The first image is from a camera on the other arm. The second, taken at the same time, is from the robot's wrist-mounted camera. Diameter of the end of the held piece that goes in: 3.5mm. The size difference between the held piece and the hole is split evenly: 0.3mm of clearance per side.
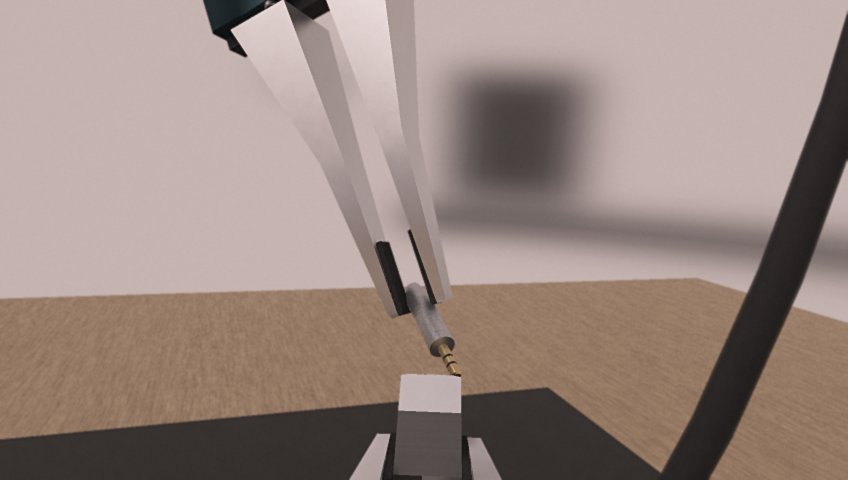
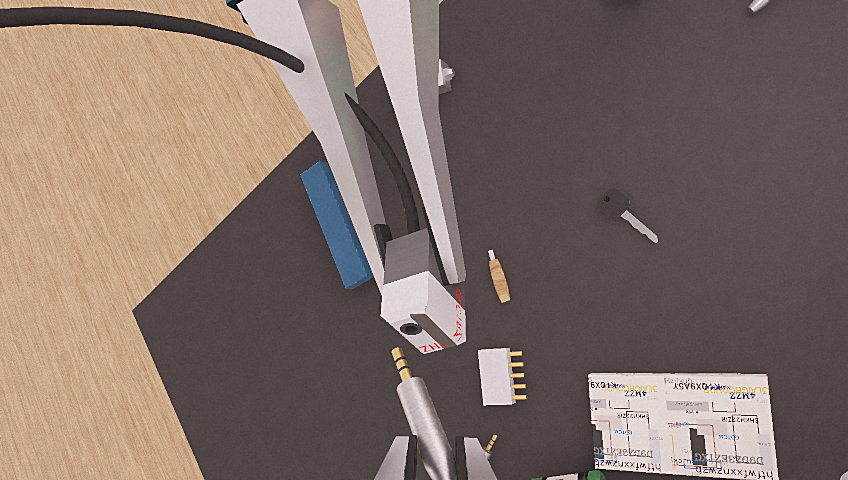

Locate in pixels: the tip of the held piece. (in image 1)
[457, 376]

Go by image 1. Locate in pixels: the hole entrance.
[437, 387]

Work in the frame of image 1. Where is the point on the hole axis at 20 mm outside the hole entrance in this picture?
[438, 337]

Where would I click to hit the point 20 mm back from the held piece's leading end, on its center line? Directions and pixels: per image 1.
[436, 335]

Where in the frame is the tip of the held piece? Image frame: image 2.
[396, 349]

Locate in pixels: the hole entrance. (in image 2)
[411, 329]

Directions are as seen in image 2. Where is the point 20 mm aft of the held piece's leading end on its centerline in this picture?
[416, 402]

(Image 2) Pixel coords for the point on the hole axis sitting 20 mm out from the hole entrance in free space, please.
[408, 385]

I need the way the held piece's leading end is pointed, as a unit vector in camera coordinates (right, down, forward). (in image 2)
[-0.34, -0.68, 0.65]

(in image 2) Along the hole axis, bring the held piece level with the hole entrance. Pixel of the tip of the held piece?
[397, 335]

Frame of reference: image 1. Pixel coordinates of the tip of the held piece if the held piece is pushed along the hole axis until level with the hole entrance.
[457, 390]

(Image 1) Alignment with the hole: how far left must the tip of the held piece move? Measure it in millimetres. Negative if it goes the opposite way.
6.1

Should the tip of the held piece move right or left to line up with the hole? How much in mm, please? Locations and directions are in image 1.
6.1 mm left

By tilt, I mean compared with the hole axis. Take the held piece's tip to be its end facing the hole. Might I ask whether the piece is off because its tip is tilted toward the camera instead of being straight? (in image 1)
Yes

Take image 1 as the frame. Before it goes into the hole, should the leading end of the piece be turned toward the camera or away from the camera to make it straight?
away

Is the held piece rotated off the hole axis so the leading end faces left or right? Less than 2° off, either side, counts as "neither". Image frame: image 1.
Right

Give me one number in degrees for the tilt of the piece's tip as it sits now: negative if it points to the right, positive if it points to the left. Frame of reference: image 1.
-20.4°

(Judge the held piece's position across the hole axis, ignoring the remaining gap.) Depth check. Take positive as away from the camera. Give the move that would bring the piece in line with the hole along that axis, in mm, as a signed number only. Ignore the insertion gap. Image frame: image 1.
-1.5

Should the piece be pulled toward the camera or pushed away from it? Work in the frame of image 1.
pulled
